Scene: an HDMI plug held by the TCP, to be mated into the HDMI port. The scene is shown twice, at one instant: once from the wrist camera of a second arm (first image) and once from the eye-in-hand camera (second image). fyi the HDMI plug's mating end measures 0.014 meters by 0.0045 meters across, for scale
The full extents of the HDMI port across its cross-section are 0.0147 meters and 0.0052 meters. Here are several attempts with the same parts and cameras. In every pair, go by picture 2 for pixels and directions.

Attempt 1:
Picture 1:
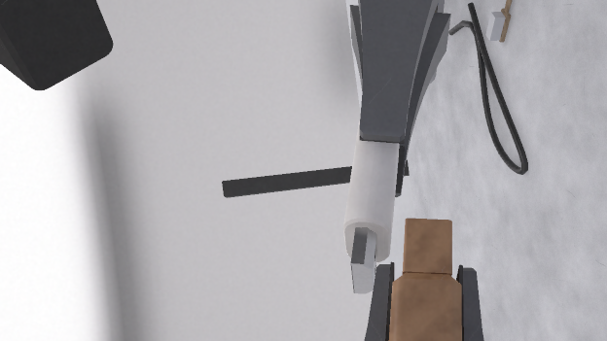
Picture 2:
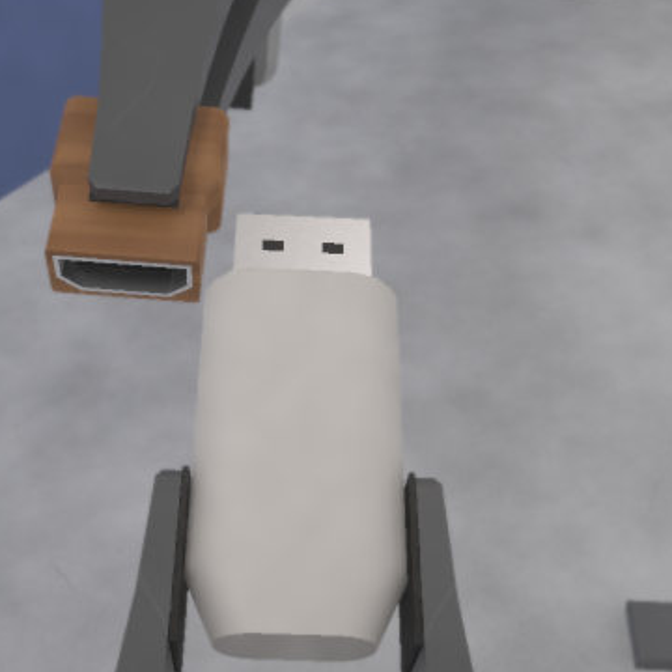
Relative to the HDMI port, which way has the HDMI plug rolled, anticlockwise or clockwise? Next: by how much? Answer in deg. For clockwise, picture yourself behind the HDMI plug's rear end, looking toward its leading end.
1 degree anticlockwise
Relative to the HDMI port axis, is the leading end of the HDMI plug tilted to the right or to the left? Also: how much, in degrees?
2 degrees left
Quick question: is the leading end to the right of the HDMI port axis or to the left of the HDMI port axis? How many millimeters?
19.0 mm right
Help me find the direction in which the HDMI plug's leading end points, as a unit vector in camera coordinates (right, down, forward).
[0.01, -0.83, 0.56]

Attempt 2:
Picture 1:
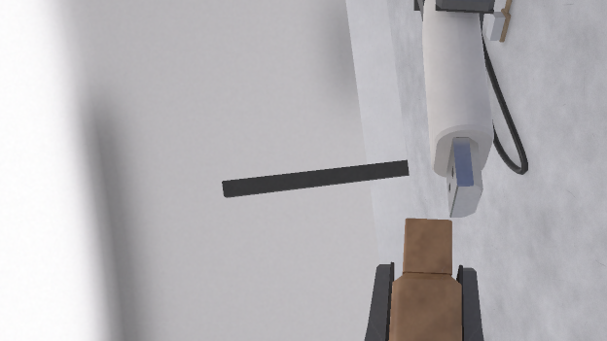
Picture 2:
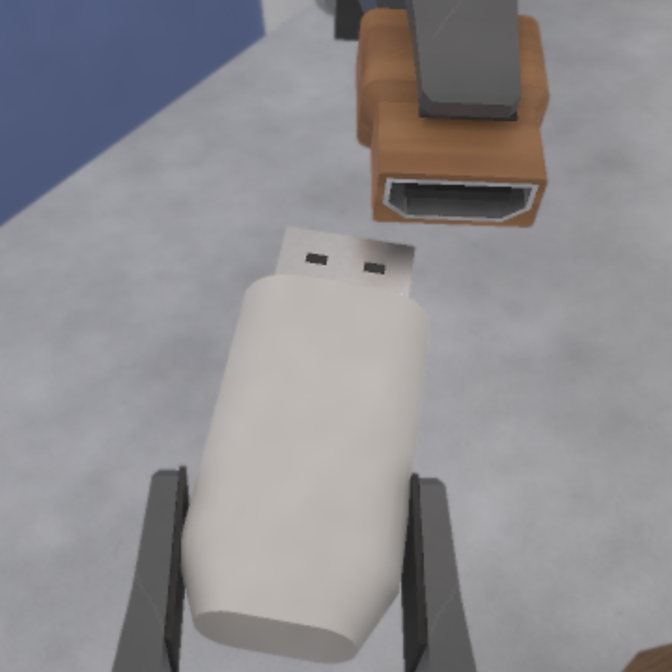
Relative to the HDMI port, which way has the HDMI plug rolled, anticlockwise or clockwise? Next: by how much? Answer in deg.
0 degrees
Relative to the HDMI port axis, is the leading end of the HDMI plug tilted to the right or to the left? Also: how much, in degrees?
8 degrees right
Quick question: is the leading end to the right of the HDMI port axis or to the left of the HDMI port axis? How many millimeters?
11.8 mm left
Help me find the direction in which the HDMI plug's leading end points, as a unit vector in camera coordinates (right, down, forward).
[0.16, -0.76, 0.63]

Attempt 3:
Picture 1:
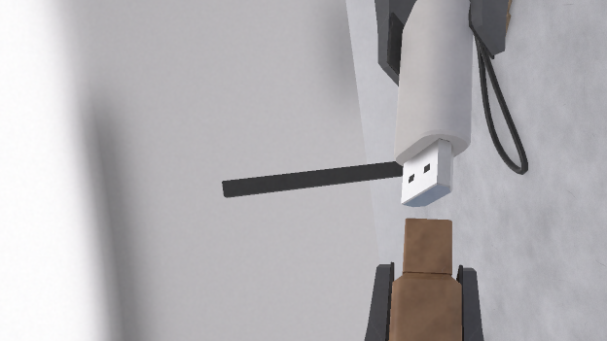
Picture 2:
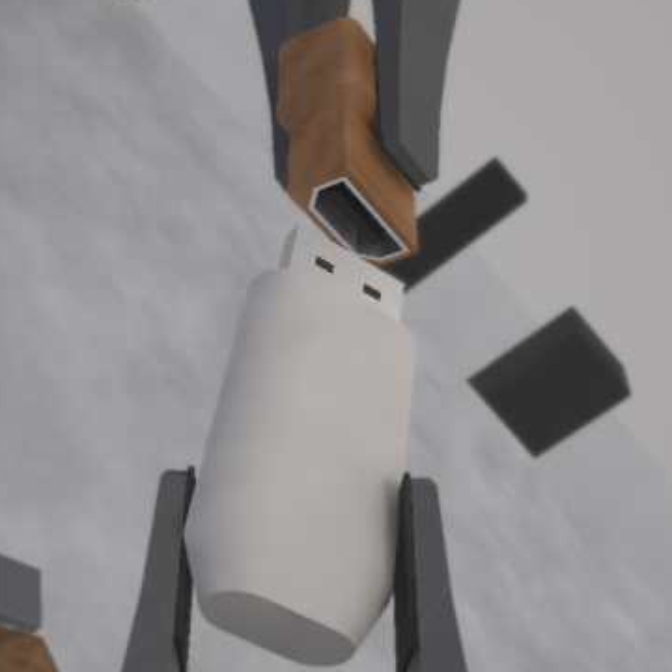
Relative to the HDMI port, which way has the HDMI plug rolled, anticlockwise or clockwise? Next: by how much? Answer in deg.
27 degrees anticlockwise
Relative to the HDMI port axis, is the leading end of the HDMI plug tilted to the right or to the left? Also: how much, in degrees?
7 degrees right
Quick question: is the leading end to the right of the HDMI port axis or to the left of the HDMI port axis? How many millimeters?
1.6 mm left
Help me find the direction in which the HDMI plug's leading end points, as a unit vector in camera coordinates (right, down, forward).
[0.14, -0.70, 0.70]

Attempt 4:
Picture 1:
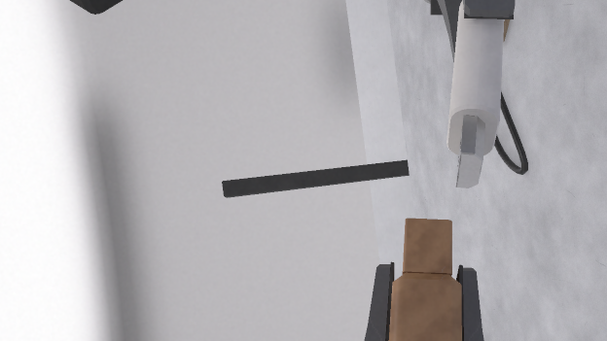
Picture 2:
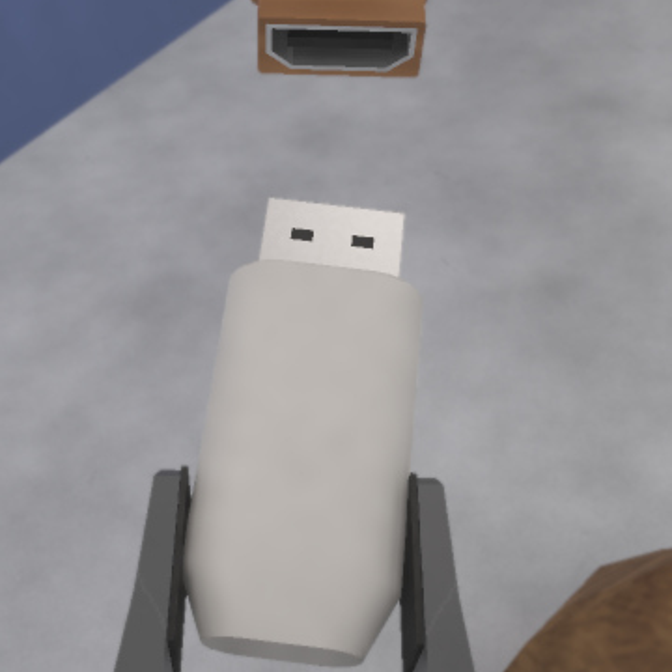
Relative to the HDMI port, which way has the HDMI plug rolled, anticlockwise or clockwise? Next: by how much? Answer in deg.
1 degree clockwise
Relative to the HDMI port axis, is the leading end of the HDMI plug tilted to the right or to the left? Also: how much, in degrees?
6 degrees right
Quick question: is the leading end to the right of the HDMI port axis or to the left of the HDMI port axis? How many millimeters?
0.6 mm left
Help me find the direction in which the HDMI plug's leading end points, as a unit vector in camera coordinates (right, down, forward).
[0.11, -0.87, 0.48]

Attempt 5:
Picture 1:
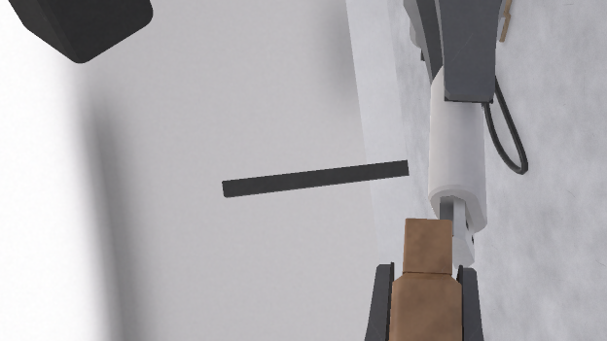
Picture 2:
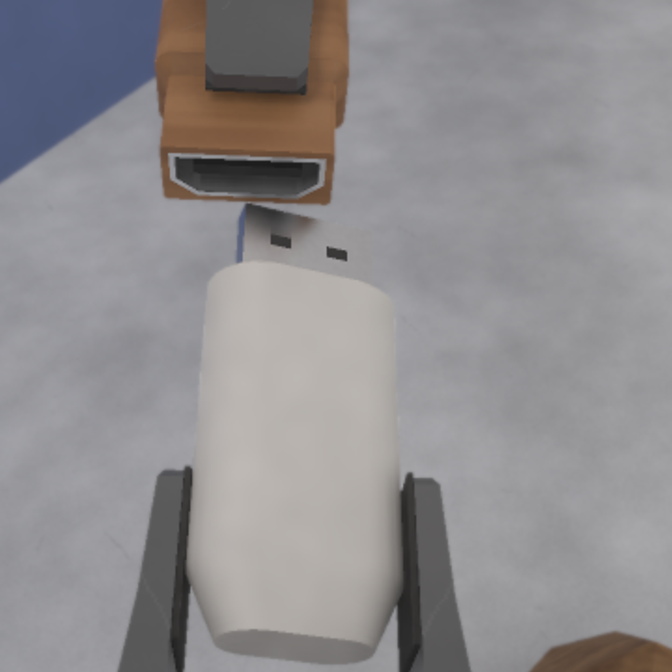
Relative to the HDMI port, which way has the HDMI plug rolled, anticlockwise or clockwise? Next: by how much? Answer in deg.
17 degrees clockwise
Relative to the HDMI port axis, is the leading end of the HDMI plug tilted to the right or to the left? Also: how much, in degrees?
0 degrees
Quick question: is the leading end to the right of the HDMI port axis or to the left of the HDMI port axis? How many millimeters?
6.0 mm right
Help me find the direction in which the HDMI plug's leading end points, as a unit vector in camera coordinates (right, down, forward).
[0.01, -0.83, 0.56]
